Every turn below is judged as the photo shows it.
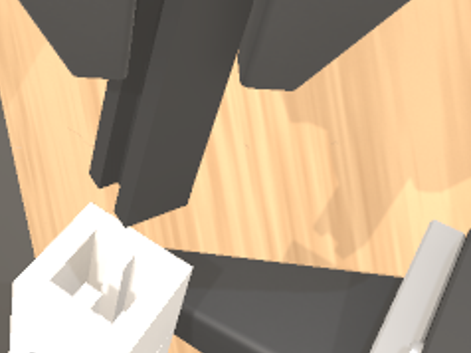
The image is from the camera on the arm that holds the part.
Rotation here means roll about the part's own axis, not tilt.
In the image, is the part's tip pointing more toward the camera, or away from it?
away
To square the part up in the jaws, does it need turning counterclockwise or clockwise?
clockwise
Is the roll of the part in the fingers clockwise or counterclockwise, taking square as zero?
counterclockwise
